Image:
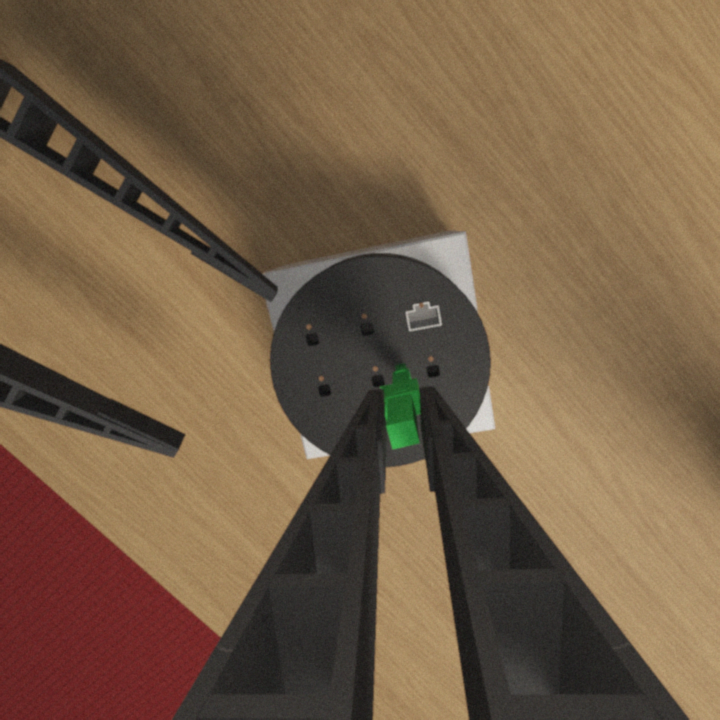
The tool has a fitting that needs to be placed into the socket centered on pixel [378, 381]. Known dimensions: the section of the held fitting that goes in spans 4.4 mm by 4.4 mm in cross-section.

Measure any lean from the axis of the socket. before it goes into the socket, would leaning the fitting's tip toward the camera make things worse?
no
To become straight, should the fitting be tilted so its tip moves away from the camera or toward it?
It should be tilted so its tip moves toward the camera.
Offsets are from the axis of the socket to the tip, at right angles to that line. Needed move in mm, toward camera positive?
-5.7 mm
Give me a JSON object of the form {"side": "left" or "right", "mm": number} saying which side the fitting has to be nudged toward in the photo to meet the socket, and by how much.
{"side": "left", "mm": 9.5}
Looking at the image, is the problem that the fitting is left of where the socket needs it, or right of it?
It's right of it.
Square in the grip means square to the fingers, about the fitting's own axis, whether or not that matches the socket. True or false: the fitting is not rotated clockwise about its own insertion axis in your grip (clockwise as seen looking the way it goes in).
True
